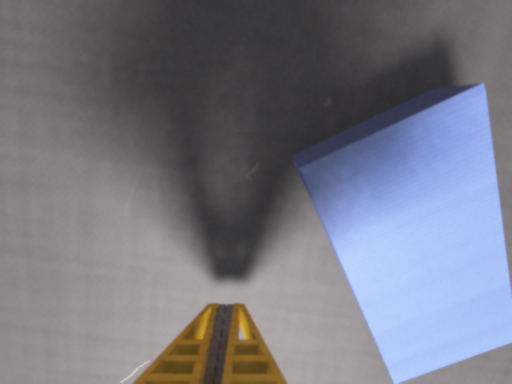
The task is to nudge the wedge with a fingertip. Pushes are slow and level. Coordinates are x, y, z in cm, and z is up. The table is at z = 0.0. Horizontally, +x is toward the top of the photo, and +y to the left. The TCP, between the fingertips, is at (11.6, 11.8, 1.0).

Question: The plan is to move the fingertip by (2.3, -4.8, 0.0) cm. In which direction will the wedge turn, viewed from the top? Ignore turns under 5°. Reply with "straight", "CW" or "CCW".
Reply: straight
